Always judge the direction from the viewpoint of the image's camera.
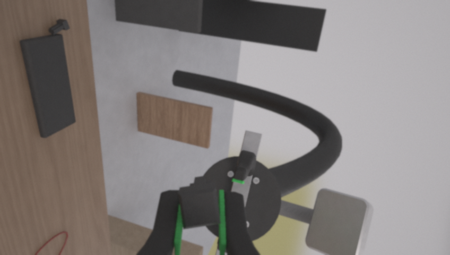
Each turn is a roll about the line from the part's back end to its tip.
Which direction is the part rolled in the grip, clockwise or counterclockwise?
Counterclockwise
